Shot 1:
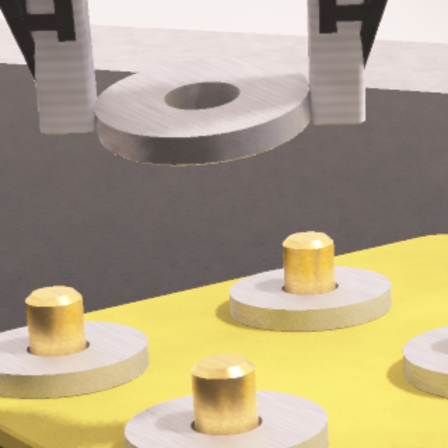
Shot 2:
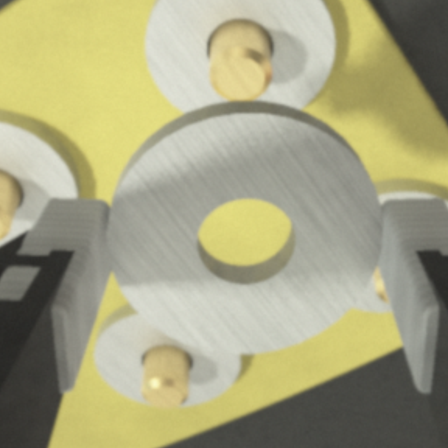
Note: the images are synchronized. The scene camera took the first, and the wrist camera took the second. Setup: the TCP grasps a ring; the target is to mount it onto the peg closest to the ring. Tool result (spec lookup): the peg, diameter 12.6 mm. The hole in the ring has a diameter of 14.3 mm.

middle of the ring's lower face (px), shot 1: (205, 123)
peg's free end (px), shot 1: (222, 361)
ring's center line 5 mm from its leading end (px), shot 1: (202, 98)
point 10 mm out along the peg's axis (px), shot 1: (219, 312)
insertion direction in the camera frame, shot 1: [0.03, 0.95, 0.30]
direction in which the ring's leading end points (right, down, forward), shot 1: [0.06, 0.88, 0.48]
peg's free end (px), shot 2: (240, 78)
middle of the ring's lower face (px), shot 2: (244, 224)
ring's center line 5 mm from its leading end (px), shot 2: (246, 240)
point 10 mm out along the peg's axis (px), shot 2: (241, 104)
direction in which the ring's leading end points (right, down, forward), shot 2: [-0.06, -0.24, 0.97]
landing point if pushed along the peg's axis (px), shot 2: (240, 71)
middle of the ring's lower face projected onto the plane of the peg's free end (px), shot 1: (222, 363)
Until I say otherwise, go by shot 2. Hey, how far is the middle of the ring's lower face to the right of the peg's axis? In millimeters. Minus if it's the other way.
0.1
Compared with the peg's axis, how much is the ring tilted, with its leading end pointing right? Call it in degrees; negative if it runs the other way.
-3.1
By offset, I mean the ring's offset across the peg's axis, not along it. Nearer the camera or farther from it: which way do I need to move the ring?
Farther from it.
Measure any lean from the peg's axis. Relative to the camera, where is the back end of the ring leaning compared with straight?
Toward the camera
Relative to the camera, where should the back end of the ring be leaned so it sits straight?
Away from the camera
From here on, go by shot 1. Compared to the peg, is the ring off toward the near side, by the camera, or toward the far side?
Toward the near side, 1.6 mm.
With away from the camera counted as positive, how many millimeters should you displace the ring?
1.6 mm
